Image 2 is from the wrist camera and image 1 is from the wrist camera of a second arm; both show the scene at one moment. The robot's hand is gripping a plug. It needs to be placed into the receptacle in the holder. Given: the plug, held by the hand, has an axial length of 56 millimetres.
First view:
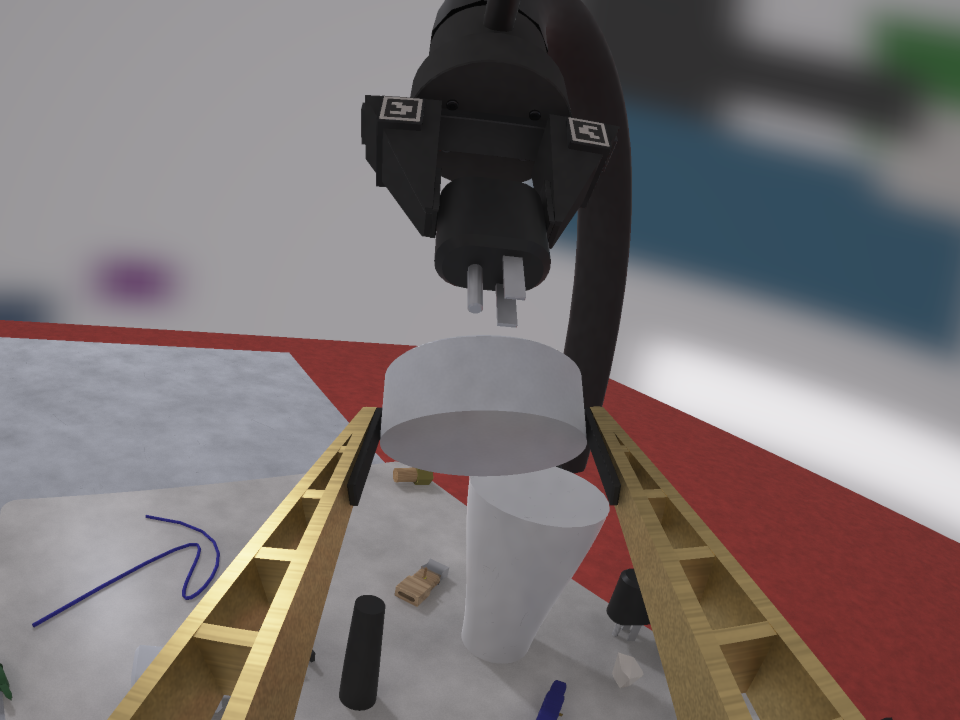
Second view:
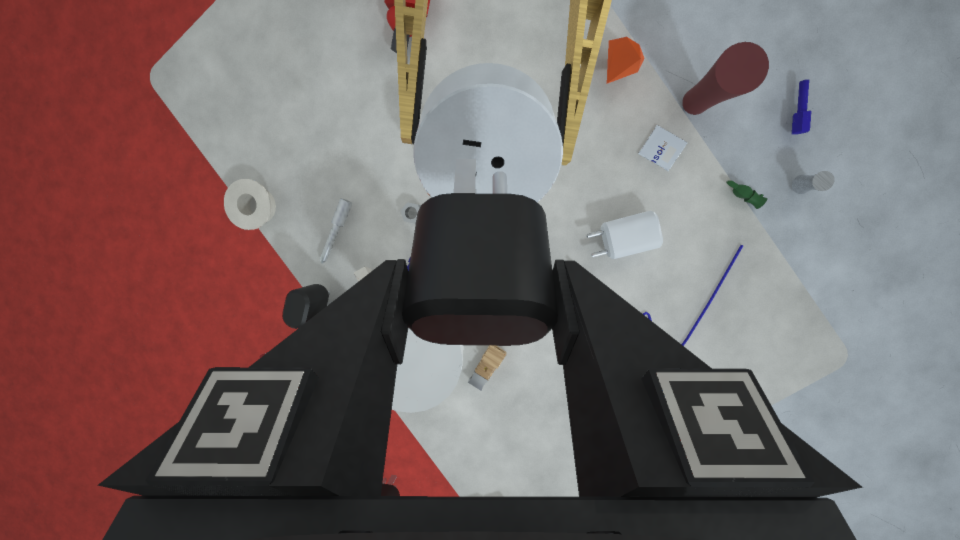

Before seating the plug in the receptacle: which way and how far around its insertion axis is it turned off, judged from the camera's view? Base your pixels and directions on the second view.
counterclockwise 8°

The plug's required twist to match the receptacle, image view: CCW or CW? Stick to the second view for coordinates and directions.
CW

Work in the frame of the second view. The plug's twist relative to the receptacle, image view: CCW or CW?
CCW

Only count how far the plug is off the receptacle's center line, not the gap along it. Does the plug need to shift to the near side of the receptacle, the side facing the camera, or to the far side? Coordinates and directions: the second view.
far

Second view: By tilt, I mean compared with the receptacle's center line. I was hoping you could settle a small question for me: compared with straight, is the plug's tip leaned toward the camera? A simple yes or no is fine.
Yes

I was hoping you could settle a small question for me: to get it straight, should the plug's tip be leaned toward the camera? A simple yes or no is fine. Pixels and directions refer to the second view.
No
